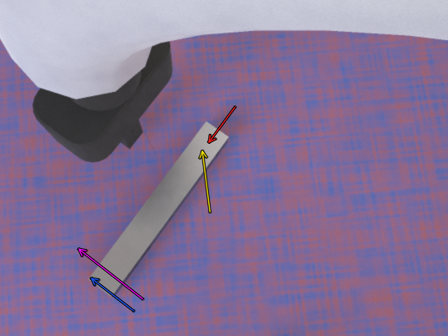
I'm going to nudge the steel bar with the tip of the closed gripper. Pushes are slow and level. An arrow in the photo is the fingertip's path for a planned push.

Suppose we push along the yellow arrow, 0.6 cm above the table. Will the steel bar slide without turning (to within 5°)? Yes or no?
No

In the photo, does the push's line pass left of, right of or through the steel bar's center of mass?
Right of it

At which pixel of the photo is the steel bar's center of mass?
(161, 207)

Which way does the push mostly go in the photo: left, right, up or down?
up
